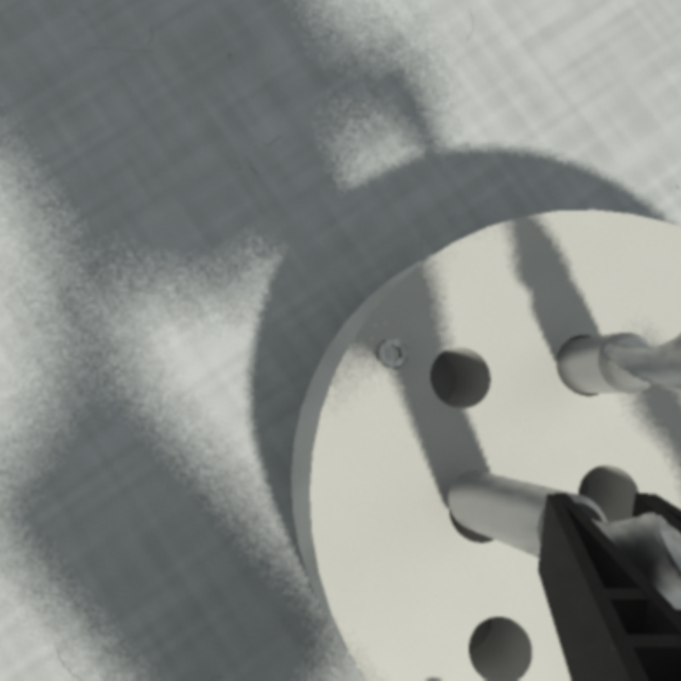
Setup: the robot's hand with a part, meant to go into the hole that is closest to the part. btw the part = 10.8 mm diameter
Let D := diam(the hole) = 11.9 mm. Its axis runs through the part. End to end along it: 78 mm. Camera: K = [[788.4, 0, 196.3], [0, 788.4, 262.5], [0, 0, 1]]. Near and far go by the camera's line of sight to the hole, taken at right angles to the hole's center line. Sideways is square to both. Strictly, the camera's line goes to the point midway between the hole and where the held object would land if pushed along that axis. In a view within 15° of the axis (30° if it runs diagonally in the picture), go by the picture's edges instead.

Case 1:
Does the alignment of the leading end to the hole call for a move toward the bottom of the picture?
yes
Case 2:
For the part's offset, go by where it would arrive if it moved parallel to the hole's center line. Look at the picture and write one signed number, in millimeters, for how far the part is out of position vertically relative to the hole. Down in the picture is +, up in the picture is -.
-1.5 mm
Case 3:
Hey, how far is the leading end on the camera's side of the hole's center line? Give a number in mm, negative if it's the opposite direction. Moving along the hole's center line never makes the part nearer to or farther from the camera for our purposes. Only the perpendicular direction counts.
2.1
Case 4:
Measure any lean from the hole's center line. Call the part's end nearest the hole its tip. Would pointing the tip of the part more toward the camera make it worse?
Yes
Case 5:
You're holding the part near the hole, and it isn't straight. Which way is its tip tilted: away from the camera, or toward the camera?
toward
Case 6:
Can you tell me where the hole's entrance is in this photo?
(480, 510)
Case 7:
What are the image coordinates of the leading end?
(474, 499)
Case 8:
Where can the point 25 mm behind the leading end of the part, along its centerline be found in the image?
(541, 521)
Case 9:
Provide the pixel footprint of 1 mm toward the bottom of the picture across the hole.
5.4
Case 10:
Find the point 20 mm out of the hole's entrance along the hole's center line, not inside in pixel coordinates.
(525, 528)
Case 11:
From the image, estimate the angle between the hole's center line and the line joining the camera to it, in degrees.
22°
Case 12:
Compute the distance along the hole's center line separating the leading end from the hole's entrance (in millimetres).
1.3 mm
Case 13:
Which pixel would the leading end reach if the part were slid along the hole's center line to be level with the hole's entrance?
(471, 498)
